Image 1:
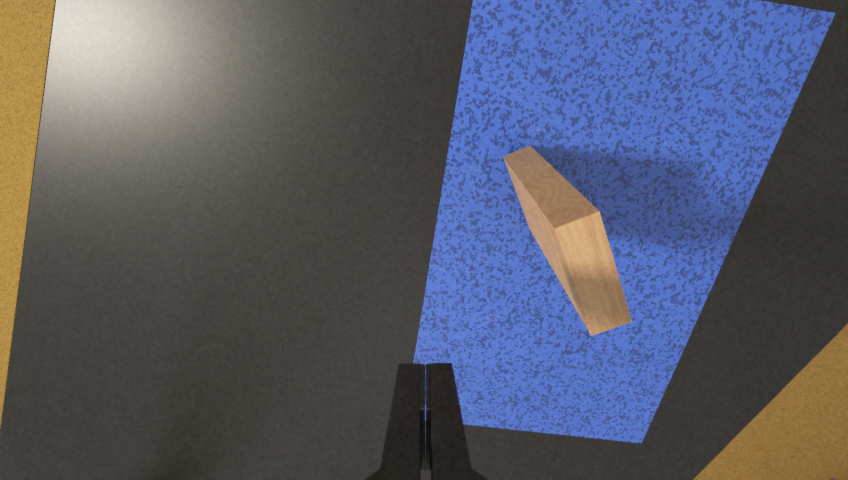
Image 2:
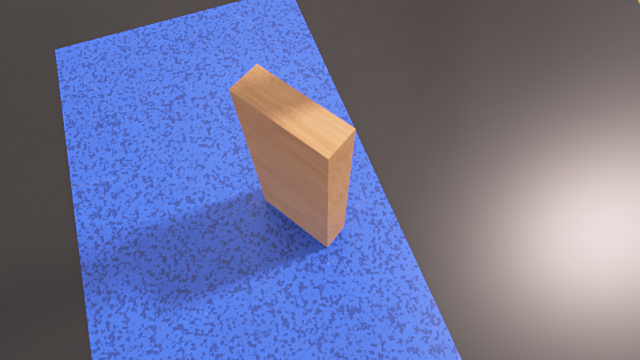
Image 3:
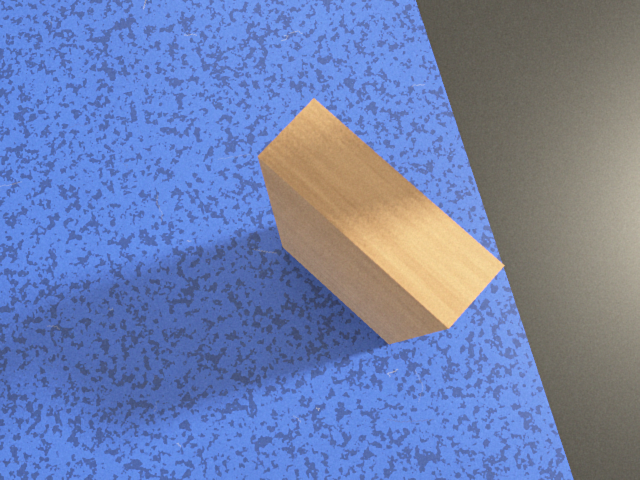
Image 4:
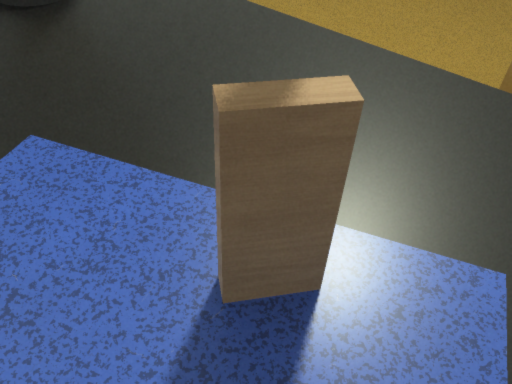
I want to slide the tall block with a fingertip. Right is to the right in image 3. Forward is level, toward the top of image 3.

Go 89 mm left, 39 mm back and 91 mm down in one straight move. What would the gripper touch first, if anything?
The tall block
